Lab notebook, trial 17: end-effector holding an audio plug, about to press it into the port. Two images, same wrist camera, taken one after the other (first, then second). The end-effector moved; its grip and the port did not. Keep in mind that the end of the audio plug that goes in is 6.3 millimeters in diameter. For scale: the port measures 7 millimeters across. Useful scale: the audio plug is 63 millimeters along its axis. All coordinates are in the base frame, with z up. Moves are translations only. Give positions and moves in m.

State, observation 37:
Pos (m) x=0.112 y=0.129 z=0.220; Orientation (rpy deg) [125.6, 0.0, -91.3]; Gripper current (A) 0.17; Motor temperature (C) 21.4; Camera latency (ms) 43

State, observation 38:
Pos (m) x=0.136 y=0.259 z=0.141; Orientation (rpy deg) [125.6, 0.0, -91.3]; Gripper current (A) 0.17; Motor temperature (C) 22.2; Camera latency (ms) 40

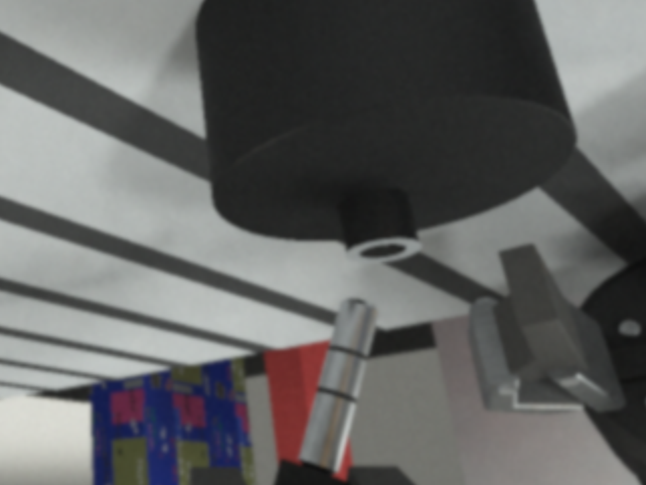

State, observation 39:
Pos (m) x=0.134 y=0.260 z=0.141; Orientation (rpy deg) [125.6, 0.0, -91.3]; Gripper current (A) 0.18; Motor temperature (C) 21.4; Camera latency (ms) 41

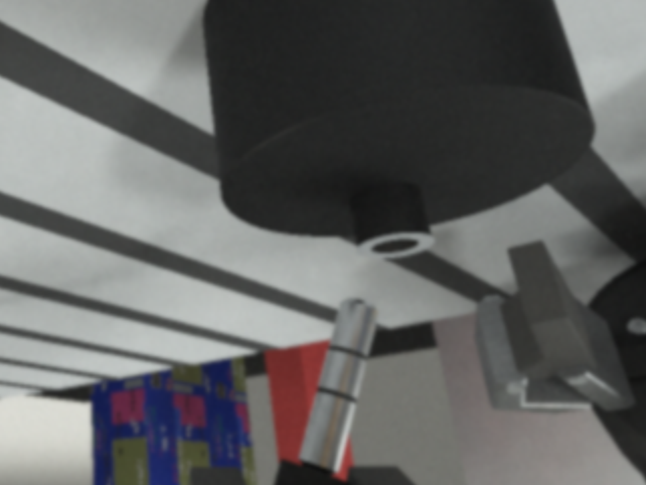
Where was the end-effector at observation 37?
x=0.112 y=0.129 z=0.220
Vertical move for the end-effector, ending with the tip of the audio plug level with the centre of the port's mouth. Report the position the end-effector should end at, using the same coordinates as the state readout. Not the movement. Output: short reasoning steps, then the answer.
Now at x=0.134 y=0.260 z=0.141
Move by x=0.000 y=0.000 z=-0.004
x: 0.134 + 0.000 = 0.134
y: 0.260 + 0.000 = 0.260
z: 0.141 - 0.004 = 0.137
=> x=0.134 y=0.260 z=0.137
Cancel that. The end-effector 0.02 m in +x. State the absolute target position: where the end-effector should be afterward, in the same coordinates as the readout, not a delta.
x=0.154 y=0.260 z=0.141
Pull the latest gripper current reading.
0.18 A
